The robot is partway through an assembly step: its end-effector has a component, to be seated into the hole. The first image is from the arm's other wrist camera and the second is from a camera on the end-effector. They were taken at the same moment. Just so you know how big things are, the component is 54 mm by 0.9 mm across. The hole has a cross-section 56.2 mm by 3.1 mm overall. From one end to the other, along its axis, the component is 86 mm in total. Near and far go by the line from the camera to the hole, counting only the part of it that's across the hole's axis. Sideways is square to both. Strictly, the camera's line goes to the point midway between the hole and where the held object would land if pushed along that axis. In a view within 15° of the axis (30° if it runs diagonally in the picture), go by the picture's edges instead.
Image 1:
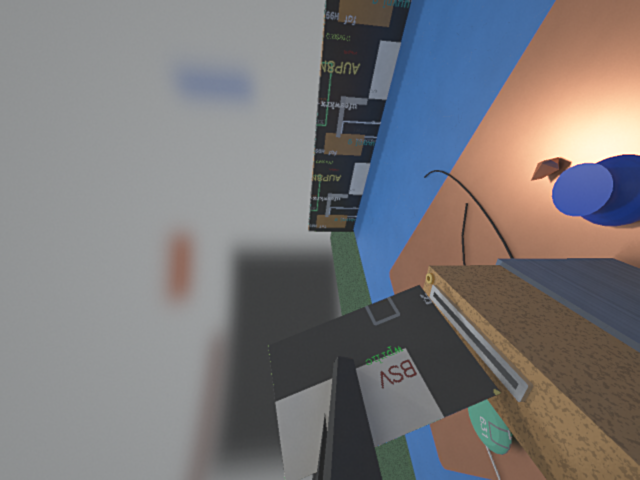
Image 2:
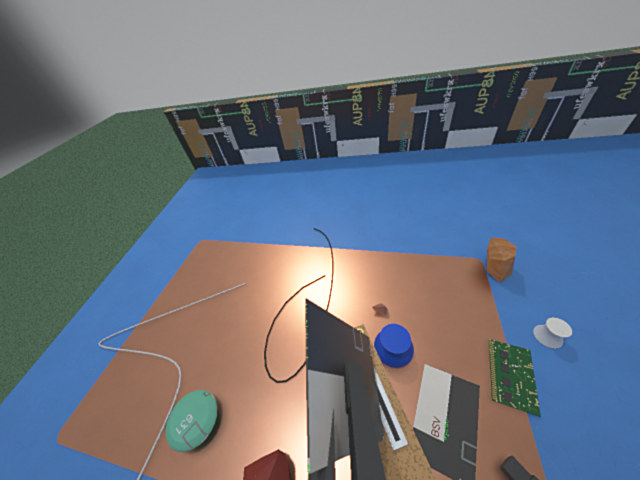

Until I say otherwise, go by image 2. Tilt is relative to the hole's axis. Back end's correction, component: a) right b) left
a
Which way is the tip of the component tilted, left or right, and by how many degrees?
Right, 19.1 degrees
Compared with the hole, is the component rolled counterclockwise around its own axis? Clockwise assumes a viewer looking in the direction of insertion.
No
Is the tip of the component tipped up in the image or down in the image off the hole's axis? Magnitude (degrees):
Up, 10.4 deg
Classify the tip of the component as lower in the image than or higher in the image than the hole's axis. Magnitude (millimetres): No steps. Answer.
Higher, 0.4 mm
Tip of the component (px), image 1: (453, 329)
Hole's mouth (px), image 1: (465, 329)
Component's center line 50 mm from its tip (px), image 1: (351, 371)
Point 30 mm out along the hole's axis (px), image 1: (403, 332)
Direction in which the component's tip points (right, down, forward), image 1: [0.93, -0.36, 0.04]
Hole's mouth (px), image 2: (375, 386)
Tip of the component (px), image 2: (375, 383)
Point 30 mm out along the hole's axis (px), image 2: (376, 371)
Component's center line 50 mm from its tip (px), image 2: (344, 377)
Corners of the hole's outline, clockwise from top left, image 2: (355, 345), (359, 343), (400, 439), (395, 442)
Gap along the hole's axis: 6.0 mm
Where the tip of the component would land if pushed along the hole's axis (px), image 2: (375, 385)
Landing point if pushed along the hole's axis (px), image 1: (465, 329)
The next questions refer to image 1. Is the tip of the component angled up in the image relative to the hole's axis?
Yes
